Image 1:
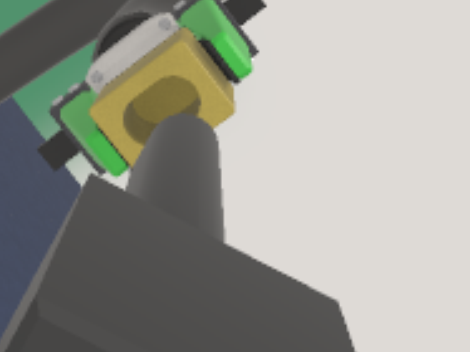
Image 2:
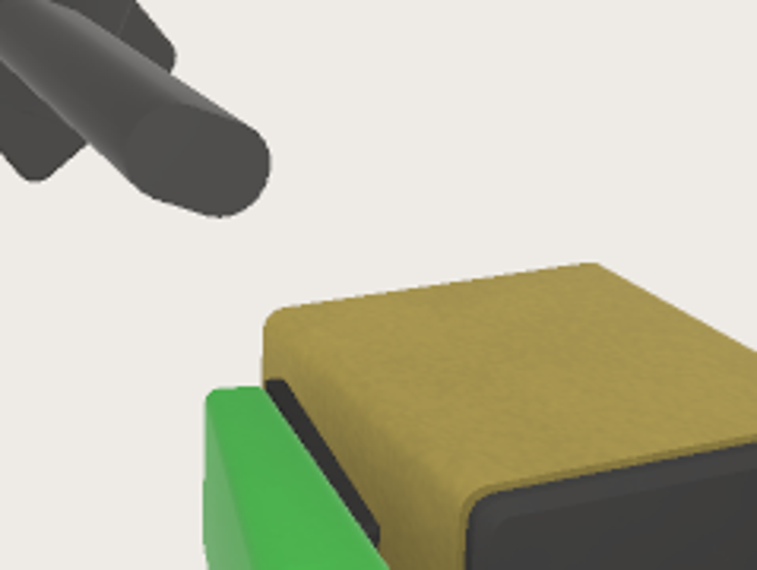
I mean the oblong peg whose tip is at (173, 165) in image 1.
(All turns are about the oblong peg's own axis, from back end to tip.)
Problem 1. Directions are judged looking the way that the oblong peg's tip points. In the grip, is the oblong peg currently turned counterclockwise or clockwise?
Clockwise
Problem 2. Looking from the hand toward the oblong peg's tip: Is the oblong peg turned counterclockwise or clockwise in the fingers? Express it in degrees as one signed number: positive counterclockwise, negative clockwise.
-20.8
